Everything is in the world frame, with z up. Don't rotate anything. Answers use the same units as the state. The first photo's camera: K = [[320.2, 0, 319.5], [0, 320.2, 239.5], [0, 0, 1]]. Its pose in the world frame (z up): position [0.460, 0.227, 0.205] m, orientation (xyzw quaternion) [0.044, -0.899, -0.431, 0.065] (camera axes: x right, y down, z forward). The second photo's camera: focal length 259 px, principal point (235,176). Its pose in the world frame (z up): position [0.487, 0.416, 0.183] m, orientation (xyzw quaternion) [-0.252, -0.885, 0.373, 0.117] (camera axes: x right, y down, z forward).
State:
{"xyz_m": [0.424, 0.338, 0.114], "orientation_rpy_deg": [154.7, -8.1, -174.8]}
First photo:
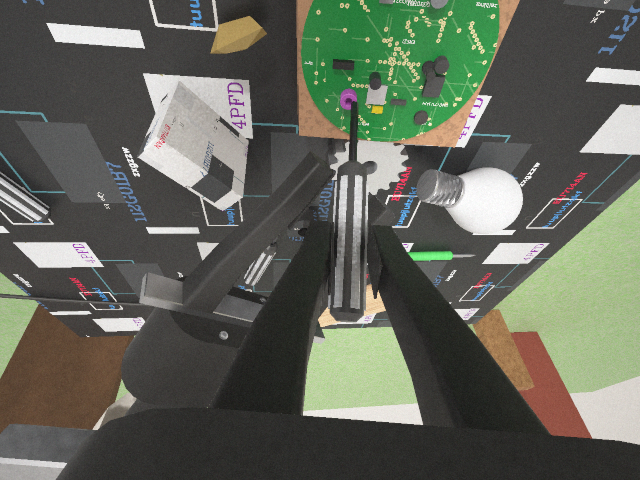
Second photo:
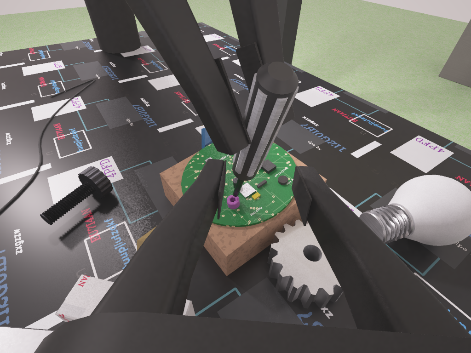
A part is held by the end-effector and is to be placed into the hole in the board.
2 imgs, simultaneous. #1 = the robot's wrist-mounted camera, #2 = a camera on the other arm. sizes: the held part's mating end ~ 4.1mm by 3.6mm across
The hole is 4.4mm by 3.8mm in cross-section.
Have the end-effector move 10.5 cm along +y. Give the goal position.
[0.424, 0.443, 0.114]
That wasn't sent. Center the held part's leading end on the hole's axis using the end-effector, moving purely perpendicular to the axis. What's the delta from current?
[0.003, 0.001, 0.000]
